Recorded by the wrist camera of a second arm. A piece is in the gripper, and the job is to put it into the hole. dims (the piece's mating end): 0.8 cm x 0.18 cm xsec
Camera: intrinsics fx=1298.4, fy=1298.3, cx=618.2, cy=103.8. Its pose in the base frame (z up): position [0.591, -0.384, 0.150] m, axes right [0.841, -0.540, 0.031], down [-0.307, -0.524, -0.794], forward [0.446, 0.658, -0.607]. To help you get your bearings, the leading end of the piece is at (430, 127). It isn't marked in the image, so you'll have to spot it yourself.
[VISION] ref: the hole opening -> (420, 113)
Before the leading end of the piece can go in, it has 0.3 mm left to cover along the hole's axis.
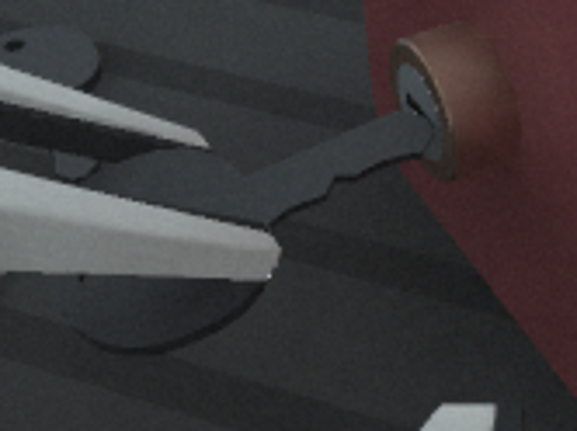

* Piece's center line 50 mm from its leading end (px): (55, 295)
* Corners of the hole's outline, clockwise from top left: (406, 90), (433, 123), (434, 136), (407, 103)
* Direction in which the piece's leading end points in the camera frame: [0.84, -0.39, 0.37]
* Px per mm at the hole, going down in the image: 7.4
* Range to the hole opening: 17.8 cm
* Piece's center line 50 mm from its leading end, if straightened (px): (41, 262)
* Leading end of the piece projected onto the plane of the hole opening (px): (432, 126)

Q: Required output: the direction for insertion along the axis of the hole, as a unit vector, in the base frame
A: [1.00, 0.00, 0.00]

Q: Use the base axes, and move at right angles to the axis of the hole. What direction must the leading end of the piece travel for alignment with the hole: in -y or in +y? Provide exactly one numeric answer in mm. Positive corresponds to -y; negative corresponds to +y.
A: -3.6

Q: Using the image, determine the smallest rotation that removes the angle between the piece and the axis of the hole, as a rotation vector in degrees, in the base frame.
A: [0, 7, 0]

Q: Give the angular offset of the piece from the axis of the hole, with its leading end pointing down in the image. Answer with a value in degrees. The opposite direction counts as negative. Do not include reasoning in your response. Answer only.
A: -5

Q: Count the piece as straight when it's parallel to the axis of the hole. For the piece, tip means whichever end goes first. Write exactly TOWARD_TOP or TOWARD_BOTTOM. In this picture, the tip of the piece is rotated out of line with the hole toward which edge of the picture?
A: TOWARD_TOP

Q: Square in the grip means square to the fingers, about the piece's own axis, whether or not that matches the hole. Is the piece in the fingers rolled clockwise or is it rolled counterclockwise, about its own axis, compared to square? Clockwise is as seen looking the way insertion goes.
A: Clockwise

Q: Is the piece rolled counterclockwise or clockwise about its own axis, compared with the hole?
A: Clockwise

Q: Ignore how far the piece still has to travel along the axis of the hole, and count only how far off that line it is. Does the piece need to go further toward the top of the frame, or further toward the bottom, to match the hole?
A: Further toward the top

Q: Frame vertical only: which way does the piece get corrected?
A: Toward the top
